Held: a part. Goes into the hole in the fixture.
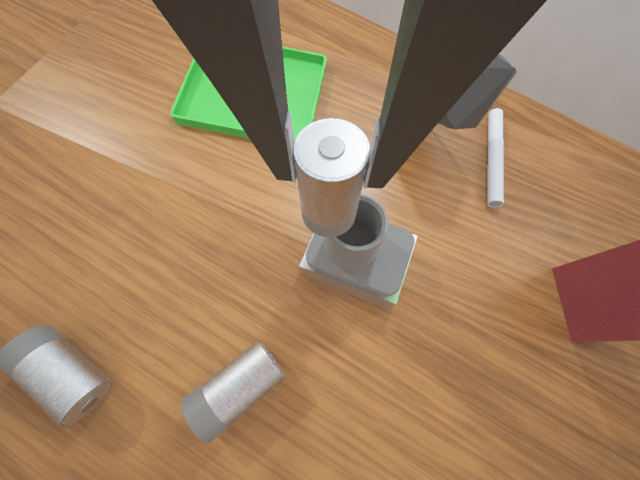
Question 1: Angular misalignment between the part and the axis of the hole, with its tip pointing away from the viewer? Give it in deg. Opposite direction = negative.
0
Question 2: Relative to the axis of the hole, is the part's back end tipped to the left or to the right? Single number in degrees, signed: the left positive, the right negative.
0
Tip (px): [328, 212]
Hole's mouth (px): [356, 220]
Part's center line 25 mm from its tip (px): [329, 191]
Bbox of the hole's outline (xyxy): [330, 198, 382, 245]
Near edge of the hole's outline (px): [353, 244]
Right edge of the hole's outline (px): [382, 224]
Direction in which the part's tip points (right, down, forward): [0.00, 0.37, 0.93]
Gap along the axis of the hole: 11.8 mm
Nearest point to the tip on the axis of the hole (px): [358, 212]
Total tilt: 0°
